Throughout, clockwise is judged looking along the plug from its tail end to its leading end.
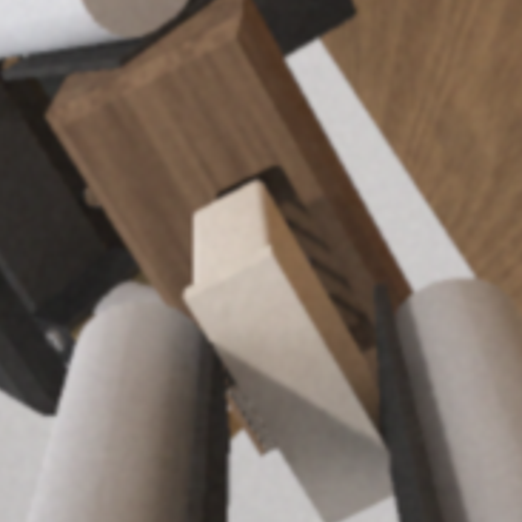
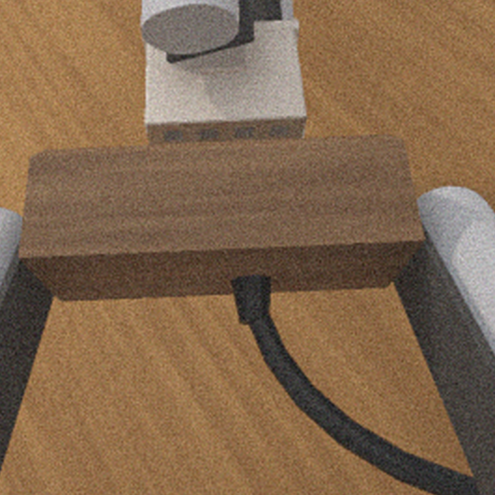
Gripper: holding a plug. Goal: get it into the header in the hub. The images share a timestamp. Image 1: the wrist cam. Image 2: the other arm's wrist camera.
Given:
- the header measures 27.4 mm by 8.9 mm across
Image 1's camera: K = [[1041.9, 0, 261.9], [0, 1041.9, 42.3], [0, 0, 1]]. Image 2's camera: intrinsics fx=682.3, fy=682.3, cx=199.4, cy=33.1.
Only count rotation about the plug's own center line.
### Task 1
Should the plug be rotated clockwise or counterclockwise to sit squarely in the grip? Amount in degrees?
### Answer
24 degrees clockwise

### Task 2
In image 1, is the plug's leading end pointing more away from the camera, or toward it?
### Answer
away
